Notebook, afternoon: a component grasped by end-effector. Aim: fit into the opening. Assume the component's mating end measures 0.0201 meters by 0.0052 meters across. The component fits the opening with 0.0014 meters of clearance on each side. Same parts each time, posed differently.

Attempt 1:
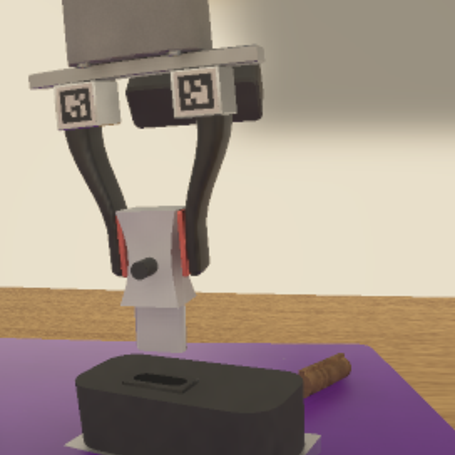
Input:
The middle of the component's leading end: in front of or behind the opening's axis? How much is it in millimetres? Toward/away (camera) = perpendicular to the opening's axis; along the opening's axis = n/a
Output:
2.8 mm behind
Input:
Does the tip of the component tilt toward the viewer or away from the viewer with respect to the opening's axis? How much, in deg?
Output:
2° toward
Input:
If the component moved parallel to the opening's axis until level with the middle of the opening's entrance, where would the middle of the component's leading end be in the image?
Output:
(164, 376)
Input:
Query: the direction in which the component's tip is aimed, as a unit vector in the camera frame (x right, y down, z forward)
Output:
[0.04, 0.99, 0.16]

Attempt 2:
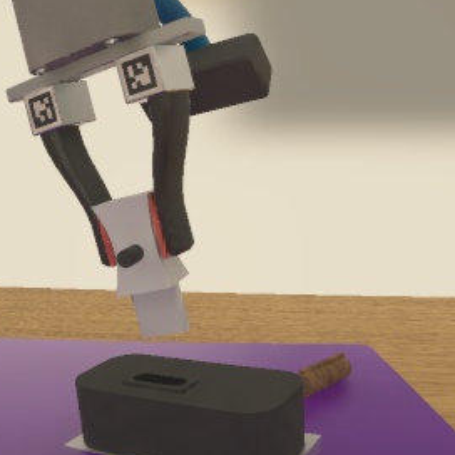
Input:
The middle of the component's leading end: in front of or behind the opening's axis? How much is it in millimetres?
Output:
5.8 mm behind
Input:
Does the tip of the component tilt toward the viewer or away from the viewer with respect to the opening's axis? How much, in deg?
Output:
3° toward
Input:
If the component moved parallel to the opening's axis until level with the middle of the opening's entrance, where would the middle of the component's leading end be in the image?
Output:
(170, 373)
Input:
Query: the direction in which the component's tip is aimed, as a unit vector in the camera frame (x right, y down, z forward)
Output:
[0.25, 0.96, 0.15]

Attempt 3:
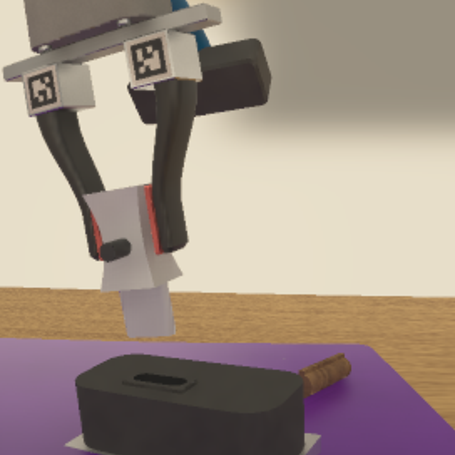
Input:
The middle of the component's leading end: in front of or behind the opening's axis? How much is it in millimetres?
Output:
7.8 mm in front
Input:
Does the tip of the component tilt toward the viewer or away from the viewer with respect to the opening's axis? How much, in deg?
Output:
4° toward
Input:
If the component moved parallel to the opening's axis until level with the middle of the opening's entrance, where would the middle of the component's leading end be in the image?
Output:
(156, 387)
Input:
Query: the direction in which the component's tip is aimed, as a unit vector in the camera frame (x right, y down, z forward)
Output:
[0.17, 0.98, 0.13]

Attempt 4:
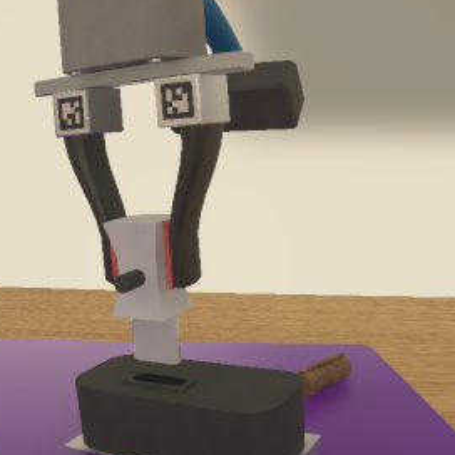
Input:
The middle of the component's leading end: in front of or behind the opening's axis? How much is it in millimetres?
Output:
0.0 mm
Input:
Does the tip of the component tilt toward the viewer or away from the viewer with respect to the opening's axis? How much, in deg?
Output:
0°
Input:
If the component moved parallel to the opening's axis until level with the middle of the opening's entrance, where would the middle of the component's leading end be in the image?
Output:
(159, 379)
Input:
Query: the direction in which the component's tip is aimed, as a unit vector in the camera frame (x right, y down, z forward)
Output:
[0.08, 0.98, 0.19]

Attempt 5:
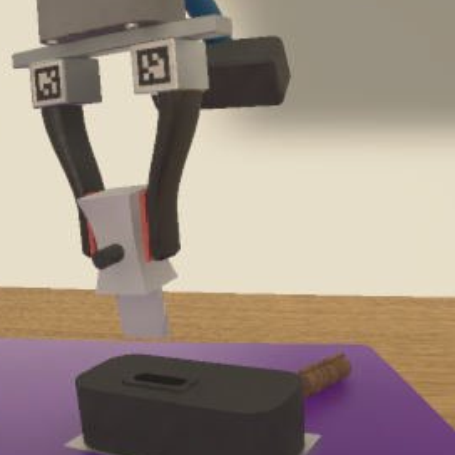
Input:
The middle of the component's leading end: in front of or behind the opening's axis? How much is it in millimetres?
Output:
4.6 mm in front
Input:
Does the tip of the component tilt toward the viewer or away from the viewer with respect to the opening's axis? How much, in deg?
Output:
2° away
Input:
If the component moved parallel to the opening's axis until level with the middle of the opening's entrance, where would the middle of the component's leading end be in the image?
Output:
(151, 384)
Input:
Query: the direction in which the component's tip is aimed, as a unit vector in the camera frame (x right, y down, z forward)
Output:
[0.17, 0.96, 0.23]

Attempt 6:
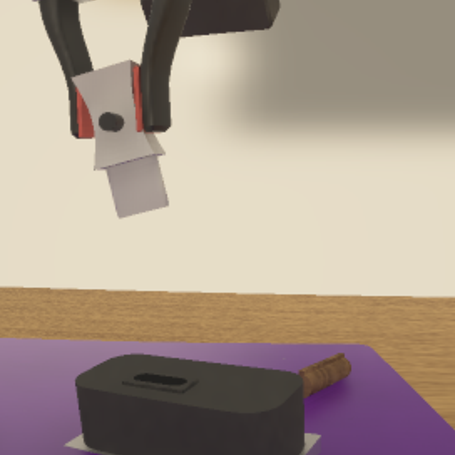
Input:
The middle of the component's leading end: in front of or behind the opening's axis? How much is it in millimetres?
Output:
5.0 mm behind
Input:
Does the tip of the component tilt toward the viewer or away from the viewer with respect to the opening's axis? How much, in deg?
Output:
6° toward
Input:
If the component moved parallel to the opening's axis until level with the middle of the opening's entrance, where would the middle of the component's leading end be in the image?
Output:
(159, 374)
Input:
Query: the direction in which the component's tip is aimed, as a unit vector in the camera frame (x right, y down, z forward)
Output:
[0.24, 0.96, 0.11]

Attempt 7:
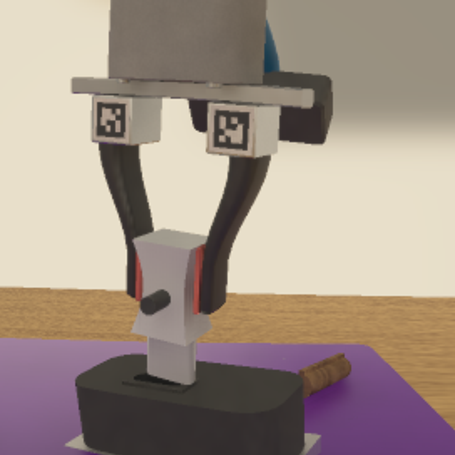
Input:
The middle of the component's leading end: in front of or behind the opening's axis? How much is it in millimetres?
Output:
2.8 mm in front
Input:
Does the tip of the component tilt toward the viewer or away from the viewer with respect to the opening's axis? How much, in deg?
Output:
5° away
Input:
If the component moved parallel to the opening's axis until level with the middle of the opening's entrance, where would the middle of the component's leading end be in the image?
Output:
(170, 381)
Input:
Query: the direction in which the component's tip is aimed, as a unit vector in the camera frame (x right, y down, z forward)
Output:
[-0.04, 0.96, 0.28]

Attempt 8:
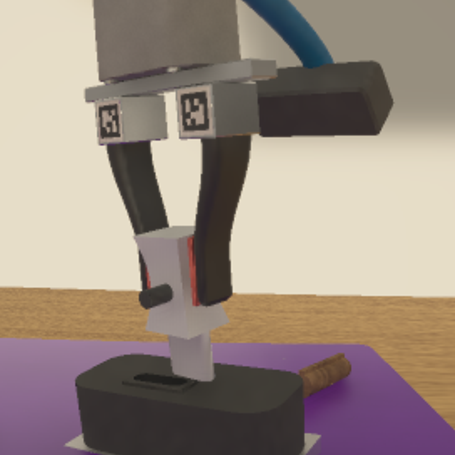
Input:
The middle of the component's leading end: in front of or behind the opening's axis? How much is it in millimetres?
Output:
8.5 mm in front
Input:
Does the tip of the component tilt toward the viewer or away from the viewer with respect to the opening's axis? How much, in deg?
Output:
0°
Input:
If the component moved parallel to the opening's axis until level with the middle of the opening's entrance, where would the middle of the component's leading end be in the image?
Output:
(194, 384)
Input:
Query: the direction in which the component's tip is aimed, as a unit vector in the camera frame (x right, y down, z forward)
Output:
[0.12, 0.97, 0.19]
